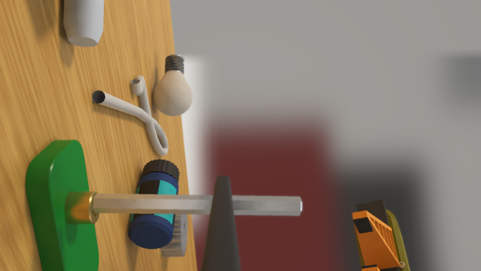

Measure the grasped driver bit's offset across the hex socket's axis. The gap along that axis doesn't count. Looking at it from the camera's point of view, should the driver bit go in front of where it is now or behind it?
behind

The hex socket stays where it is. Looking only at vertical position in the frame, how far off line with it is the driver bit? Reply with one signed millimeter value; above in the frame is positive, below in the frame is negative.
+2 mm

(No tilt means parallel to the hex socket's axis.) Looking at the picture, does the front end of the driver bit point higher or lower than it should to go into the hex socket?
higher

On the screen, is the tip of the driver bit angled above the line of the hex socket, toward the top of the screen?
Yes

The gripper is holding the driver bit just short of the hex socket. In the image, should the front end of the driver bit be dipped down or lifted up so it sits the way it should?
down

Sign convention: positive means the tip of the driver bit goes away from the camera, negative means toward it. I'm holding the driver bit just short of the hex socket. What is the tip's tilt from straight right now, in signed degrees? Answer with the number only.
-2.0

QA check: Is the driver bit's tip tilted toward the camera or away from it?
The tip is tilted 2.0° toward the camera.
